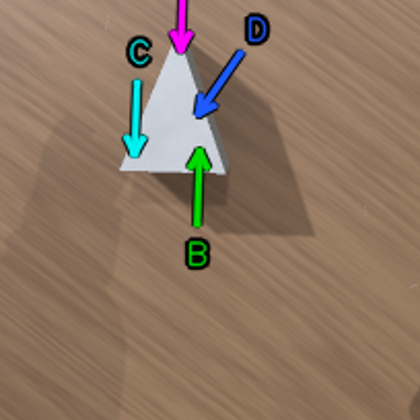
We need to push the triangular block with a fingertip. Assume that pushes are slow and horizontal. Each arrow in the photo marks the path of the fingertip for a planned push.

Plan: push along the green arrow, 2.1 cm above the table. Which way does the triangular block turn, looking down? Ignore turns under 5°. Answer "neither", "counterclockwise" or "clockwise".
counterclockwise
